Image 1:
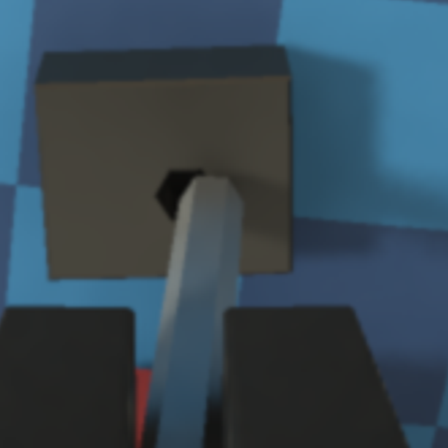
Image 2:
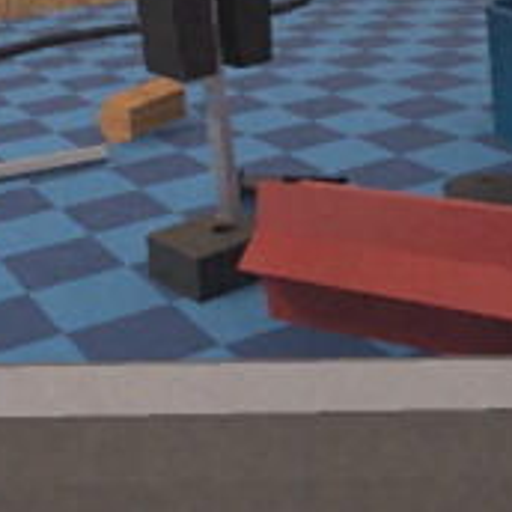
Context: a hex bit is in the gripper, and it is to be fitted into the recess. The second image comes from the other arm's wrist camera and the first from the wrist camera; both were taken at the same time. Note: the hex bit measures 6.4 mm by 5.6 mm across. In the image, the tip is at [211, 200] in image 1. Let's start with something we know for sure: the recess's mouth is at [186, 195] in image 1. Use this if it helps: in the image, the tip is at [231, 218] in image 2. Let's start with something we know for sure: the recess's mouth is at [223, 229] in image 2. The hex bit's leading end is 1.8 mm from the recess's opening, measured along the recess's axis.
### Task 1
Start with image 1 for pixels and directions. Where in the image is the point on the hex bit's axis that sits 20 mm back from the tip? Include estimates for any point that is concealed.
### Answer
[201, 293]

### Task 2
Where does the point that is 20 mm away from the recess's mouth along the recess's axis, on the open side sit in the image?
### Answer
[187, 282]

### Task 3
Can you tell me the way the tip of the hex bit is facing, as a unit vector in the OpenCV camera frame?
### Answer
[0.07, -0.23, 0.97]

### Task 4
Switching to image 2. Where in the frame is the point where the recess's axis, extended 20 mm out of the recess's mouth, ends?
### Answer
[217, 149]

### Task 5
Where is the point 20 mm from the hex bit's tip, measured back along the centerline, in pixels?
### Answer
[221, 141]

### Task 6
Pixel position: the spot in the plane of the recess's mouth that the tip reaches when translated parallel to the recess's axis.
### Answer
[231, 226]

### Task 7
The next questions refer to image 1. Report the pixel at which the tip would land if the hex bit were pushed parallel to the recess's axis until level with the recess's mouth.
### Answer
[211, 193]

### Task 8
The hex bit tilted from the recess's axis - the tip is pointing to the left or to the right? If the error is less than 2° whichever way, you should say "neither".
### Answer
right

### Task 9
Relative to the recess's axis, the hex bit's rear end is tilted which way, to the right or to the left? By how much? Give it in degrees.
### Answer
4° left

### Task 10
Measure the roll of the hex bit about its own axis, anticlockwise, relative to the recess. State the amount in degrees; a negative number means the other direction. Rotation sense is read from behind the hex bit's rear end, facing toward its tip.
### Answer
-2

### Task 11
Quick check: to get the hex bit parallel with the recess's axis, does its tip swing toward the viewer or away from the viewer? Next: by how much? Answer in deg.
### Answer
1° away

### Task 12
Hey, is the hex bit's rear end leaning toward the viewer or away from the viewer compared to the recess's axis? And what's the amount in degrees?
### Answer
1° away

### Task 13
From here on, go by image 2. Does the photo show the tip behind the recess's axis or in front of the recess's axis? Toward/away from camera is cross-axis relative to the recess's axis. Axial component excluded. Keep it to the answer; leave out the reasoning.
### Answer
behind
